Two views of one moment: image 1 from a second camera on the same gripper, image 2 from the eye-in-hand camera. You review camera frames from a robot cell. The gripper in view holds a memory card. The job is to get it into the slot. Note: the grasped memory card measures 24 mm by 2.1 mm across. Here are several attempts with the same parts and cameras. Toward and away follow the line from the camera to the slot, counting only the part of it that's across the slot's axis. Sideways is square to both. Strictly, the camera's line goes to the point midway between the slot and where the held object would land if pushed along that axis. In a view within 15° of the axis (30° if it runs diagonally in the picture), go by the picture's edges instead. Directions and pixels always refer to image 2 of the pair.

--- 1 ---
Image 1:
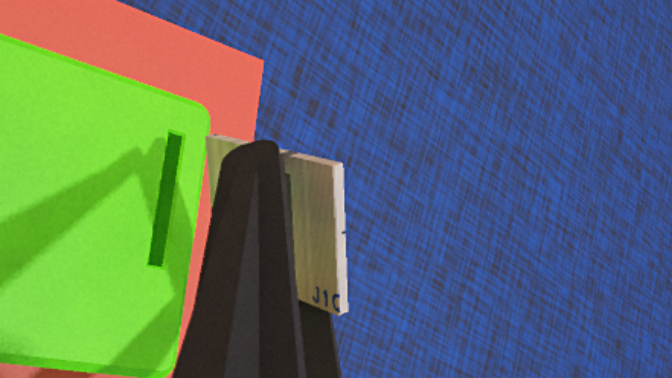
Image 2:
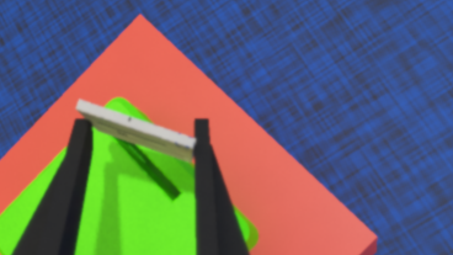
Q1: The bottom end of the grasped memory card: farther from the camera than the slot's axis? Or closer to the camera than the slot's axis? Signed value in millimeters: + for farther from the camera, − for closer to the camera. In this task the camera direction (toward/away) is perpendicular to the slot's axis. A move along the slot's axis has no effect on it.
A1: -1
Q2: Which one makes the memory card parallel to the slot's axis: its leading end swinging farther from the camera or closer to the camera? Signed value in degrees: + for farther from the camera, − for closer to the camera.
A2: -17
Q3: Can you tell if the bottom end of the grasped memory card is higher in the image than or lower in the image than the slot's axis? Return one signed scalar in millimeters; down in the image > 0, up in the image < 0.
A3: -4
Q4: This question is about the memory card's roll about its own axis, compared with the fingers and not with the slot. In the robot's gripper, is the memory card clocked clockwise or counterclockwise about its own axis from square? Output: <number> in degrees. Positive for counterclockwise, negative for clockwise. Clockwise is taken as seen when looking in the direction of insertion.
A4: -19
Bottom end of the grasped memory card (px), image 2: (145, 143)
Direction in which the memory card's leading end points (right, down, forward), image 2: [0.00, 0.11, 0.99]

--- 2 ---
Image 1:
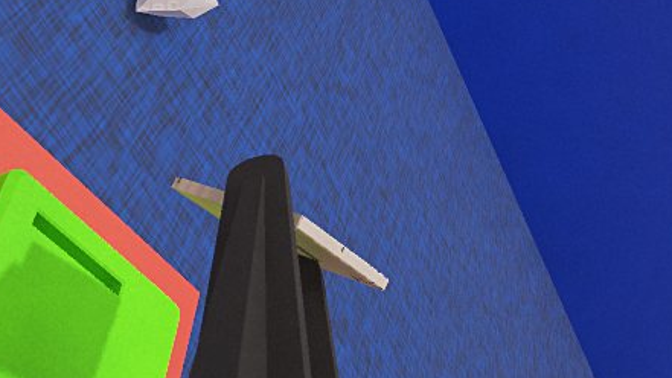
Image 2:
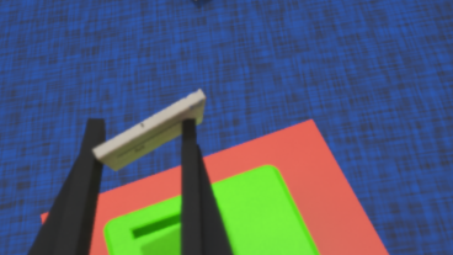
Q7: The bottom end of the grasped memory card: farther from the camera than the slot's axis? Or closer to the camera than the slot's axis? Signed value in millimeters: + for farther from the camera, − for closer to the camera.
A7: 3
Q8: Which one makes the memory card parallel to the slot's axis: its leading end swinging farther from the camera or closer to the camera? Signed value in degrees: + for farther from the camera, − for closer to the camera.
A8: -31
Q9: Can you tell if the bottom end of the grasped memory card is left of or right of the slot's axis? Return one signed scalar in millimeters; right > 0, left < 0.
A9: 2
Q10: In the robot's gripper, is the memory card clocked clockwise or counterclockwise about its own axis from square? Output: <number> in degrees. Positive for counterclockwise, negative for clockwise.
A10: 30
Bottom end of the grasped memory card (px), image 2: (156, 143)
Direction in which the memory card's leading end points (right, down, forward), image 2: [0.00, 0.11, 0.99]
